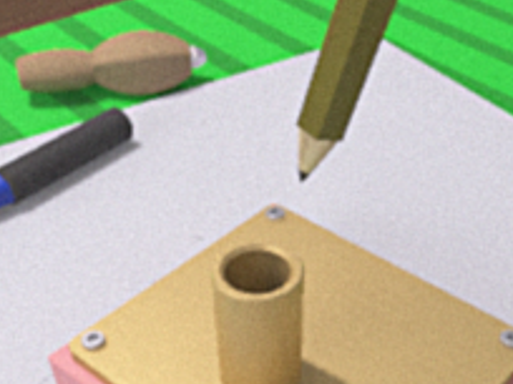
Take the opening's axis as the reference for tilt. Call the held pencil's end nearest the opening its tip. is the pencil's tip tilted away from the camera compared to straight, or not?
yes
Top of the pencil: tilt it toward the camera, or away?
Away
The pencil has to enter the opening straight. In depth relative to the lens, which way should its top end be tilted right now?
Away from the lens
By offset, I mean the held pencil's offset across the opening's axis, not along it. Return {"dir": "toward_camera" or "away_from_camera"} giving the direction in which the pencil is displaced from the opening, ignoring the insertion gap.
{"dir": "toward_camera"}
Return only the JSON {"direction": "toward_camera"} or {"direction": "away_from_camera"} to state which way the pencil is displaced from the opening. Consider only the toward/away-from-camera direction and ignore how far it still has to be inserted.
{"direction": "toward_camera"}
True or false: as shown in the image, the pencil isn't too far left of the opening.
True
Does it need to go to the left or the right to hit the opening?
left
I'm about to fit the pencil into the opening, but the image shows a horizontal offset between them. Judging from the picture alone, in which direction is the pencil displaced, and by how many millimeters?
Right, 9 mm.
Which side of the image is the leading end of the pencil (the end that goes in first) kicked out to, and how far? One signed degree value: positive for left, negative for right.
15°
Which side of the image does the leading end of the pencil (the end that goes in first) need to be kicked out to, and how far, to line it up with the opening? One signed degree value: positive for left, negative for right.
-15°
